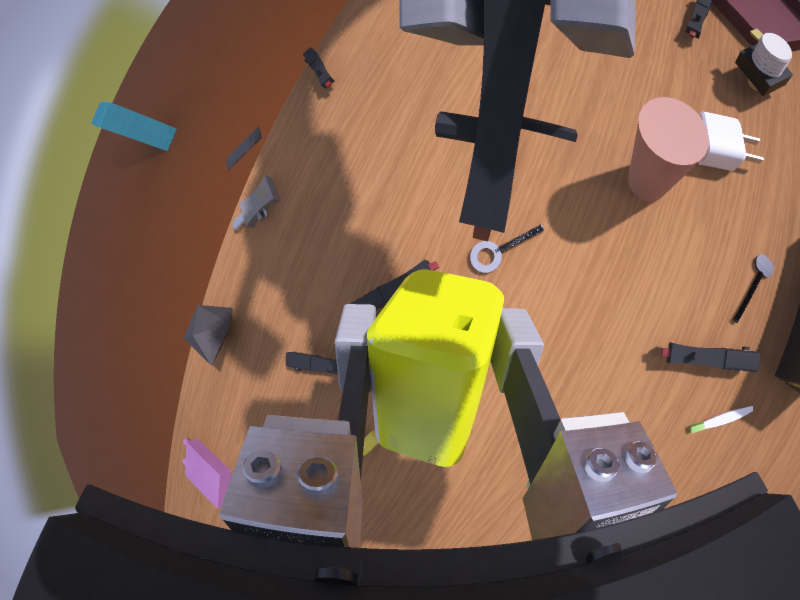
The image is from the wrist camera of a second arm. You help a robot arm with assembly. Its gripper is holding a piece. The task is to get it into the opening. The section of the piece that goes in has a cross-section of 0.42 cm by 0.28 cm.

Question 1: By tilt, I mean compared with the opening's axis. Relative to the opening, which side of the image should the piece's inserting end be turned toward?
Right

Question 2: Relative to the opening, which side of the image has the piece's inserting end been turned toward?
Left

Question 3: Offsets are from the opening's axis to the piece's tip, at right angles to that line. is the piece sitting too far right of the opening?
yes

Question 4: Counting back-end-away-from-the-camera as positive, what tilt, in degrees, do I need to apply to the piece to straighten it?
10 degrees

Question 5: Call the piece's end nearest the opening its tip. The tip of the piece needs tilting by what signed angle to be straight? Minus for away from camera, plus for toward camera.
+10°

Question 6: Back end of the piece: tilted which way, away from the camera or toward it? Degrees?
Toward the camera, 10°
